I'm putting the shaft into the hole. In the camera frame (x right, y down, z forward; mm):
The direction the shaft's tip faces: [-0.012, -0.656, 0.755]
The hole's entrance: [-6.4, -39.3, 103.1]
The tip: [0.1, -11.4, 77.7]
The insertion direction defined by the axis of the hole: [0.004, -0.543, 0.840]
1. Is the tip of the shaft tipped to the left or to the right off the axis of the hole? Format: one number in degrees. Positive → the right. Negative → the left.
-1
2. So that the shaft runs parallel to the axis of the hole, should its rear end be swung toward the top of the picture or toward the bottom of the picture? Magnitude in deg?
Up, 8°
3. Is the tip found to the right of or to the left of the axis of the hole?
Right
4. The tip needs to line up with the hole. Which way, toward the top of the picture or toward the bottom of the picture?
Up
